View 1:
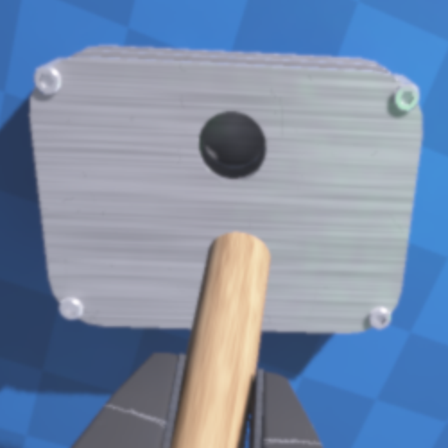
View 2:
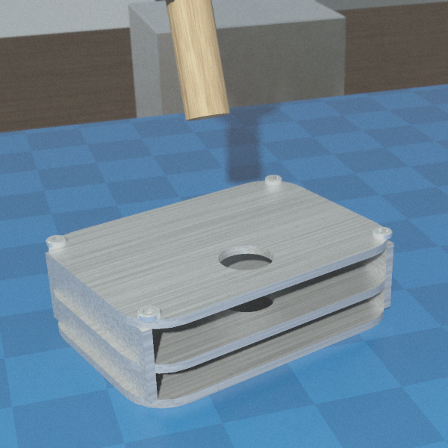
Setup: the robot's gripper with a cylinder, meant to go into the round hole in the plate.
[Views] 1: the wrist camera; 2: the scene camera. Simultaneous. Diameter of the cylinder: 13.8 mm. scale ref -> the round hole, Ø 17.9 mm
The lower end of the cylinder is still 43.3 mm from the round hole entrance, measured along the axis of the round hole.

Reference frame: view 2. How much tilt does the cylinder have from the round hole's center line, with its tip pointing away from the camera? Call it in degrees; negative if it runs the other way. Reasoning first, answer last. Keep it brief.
If it were straight, the cylinder would be seen about 72° from end-on
It's seen about 94° from end-on
Its back end leans 94 - 72 = 22° away from the camera, so its tip points towards the camera
Final answer: -22
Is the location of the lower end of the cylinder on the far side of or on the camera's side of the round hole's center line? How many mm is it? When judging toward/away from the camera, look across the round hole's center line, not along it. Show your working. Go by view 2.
Tip at (208, 117), round hole at (246, 257)
Gap along the axis ≈ 43.3 mm
Pushed straight in, it lands at (213, 244)
Its miss has a component of 13.7 px away from the camera
Scale that way ≈ 1.34 px/mm
Offset = 13.7 / 1.34 = 10.2 mm
Final answer: far side, 10.2 mm
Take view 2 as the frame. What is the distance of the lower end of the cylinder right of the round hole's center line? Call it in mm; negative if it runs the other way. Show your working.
Tip at (208, 117), round hole at (246, 257)
Gap along the axis ≈ 43.3 mm
Pushed straight in, it lands at (213, 244)
Its miss has a component of 32.2 px left
Scale that way ≈ 3.1 px/mm
Offset = 32.2 / 3.1 = 10.4 mm
Final answer: -10.4
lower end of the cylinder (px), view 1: (239, 257)
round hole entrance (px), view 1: (232, 147)
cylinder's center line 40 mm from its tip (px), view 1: (214, 401)
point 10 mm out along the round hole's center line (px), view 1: (230, 155)
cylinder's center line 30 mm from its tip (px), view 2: (191, 17)
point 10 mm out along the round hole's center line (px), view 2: (245, 228)
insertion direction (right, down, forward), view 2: [0.01, 0.88, 0.47]
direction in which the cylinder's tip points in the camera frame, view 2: [0.16, 0.98, 0.12]
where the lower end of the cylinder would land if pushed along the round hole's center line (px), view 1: (242, 202)
